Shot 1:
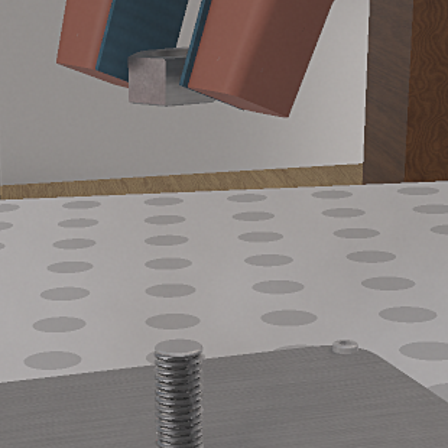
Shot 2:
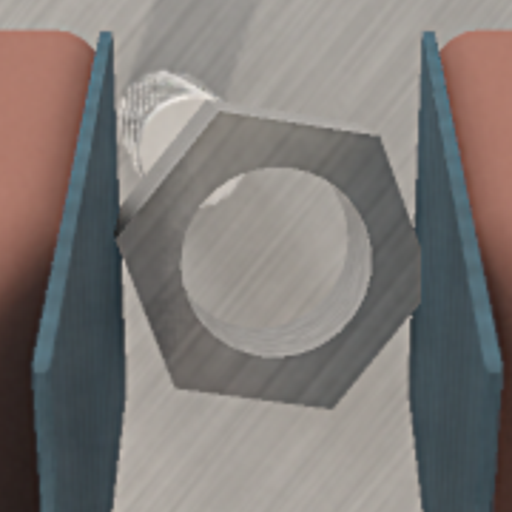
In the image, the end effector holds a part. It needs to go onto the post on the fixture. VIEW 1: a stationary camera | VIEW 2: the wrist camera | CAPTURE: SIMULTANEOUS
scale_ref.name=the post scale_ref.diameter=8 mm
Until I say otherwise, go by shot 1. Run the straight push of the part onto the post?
Yes. It's lined up and straight, so push it straight on.
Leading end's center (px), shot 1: (176, 99)
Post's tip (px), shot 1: (178, 346)
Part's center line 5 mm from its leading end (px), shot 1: (176, 65)
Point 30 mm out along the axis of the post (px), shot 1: (176, 158)
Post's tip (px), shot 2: (192, 151)
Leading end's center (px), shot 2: (259, 240)
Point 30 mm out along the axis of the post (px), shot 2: (240, 211)
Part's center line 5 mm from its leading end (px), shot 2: (272, 256)
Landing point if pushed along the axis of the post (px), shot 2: (192, 154)
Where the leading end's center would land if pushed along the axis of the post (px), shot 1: (179, 345)
